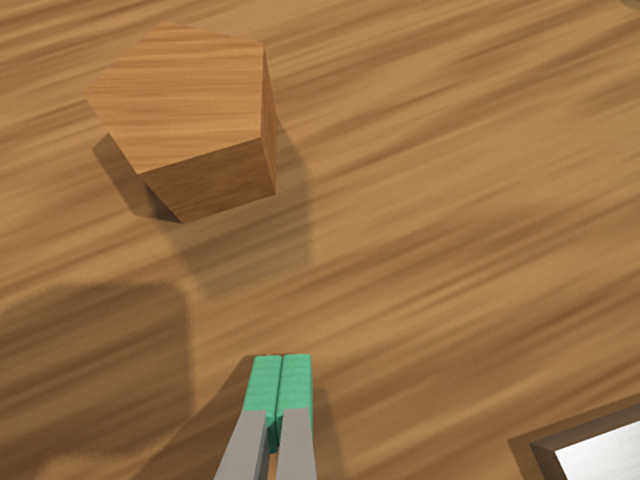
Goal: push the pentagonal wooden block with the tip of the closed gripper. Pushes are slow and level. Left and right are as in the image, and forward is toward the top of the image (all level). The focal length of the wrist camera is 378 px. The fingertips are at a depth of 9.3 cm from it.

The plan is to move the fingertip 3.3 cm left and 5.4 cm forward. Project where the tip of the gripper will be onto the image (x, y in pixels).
(179, 179)

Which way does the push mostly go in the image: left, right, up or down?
up

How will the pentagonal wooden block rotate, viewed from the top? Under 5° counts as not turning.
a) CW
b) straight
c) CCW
a
